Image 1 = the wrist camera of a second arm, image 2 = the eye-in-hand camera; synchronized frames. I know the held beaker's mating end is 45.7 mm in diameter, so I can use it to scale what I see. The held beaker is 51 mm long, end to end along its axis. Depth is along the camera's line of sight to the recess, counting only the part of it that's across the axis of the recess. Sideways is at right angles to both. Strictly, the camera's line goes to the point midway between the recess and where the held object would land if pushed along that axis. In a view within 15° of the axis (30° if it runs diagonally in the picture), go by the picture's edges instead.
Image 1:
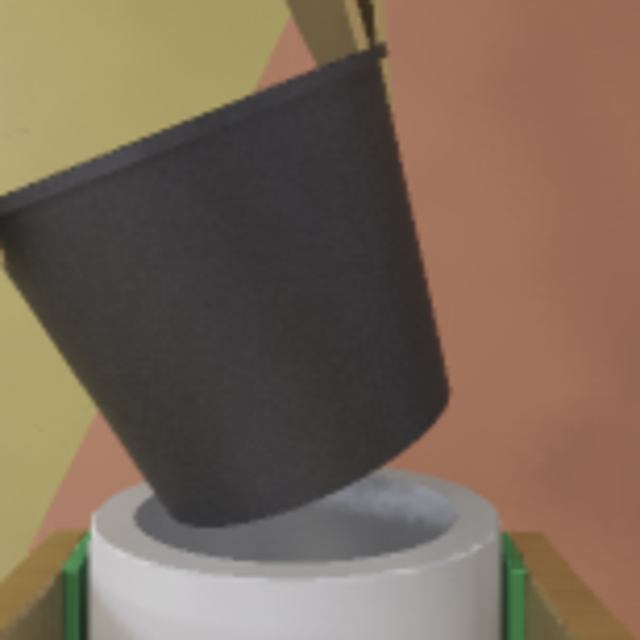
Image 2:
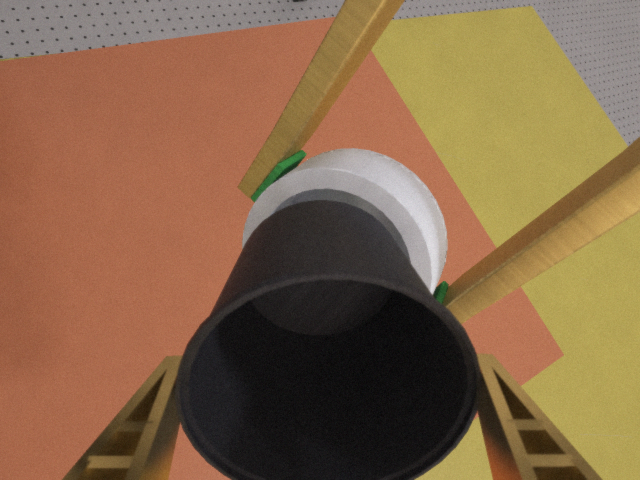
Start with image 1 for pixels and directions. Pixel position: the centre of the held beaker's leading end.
(308, 439)

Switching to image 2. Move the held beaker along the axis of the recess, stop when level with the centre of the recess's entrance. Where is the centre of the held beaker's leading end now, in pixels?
(333, 257)

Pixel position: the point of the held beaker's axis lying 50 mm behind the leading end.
(329, 399)

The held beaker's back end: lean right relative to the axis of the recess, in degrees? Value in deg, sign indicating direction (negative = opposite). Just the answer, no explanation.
23

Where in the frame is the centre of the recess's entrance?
(332, 266)

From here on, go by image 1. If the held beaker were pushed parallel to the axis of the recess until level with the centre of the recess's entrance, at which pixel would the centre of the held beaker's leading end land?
(307, 513)

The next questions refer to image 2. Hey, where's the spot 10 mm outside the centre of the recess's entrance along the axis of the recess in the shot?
(320, 280)

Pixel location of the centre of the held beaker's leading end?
(320, 272)

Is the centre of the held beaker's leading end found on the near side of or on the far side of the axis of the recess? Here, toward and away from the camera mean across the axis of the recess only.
Near side

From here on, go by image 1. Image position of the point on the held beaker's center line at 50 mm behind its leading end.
(178, 130)

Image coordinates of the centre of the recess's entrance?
(297, 509)

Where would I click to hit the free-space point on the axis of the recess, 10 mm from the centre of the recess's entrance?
(297, 442)

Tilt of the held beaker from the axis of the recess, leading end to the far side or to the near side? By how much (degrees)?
Far side, 8°

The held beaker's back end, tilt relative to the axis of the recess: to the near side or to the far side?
Near side
